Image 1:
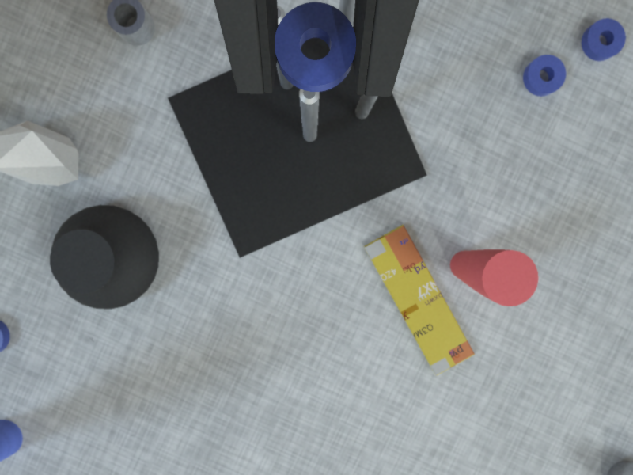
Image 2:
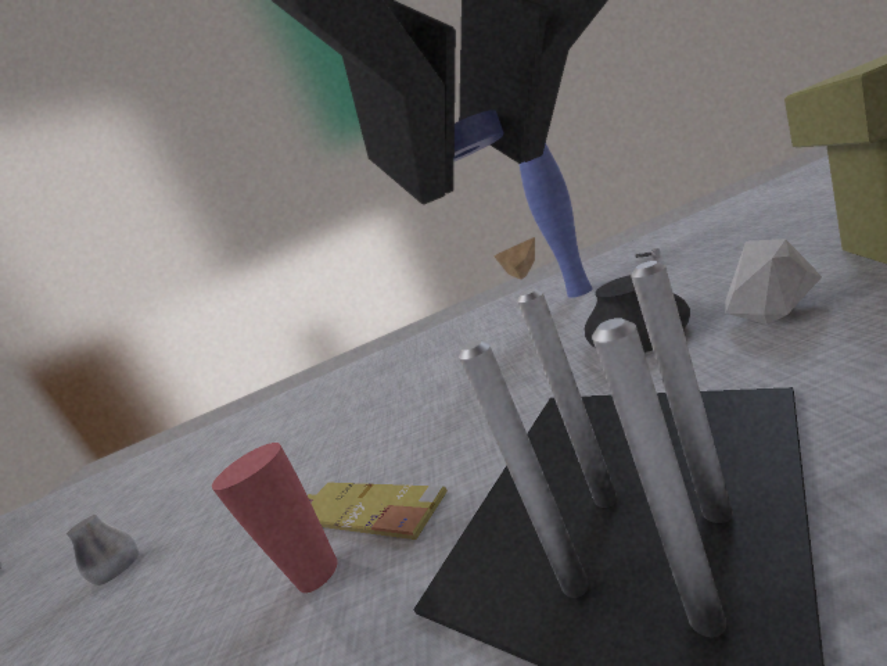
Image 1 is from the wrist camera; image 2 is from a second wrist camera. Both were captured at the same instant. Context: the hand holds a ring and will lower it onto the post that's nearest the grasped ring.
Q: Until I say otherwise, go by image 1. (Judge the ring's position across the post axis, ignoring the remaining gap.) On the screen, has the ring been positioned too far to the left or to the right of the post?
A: It has been positioned too far to the right.
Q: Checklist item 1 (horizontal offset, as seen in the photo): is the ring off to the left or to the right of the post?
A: Right
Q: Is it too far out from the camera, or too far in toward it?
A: Too far in toward the camera, 1.5 mm.
